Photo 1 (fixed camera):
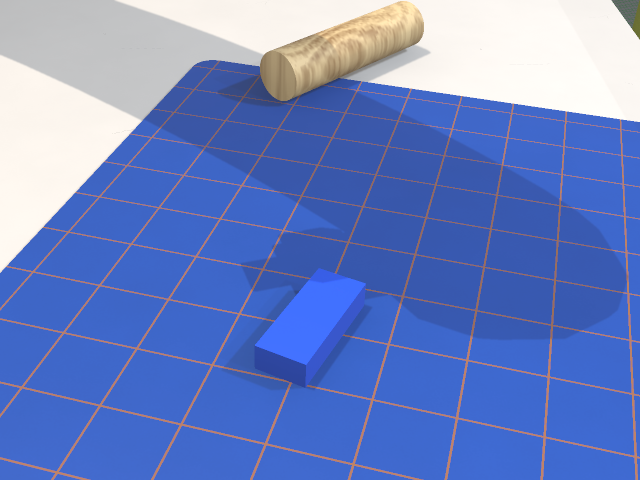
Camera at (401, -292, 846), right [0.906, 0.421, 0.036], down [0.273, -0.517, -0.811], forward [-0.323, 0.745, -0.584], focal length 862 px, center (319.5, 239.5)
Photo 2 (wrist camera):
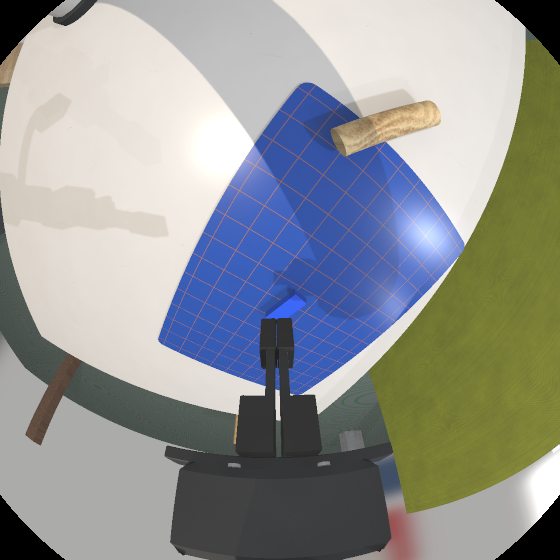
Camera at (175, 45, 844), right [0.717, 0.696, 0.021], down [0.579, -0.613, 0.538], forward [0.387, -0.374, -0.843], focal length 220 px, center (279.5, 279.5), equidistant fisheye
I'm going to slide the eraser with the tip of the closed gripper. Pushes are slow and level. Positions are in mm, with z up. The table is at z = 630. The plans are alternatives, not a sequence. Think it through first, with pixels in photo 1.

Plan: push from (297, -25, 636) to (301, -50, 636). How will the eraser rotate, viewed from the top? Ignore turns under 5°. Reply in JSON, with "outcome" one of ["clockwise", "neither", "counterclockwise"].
Center of mass: (312, 324)
Path: (344, 250) to (328, 287)
The line of the push goes through the center of mass.
That leaves almost no lever to turn it.
Answer: {"outcome": "neither"}

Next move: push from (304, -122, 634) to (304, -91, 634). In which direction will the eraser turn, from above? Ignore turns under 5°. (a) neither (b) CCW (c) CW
Center of mass: (312, 324)
Path: (244, 414) to (289, 356)
The line of the push goes through the center of mass.
That leaves almost no lever to turn it.
Answer: a

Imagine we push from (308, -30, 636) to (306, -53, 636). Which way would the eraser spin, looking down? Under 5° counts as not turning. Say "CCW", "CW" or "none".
Center of mass: (312, 324)
Path: (365, 264) to (337, 295)
The line of the push goes through the center of mass.
That leaves almost no lever to turn it.
Answer: none

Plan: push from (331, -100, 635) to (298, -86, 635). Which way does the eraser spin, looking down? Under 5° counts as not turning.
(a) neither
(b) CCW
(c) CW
Center of mass: (312, 324)
Path: (346, 397) to (280, 341)
Looking along the push, its line passes 15 mm left of the center of mass.
Pushing on the left turns it clockwise.
Answer: c

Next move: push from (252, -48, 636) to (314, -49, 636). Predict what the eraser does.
Center of mass: (312, 324)
Path: (220, 249) to (358, 295)
Looking along the push, its line passes 23 mm left of the center of mass.
Pushing on the left turns it clockwise.
Answer: It slides, and turns clockwise by about 45° (seen from above).
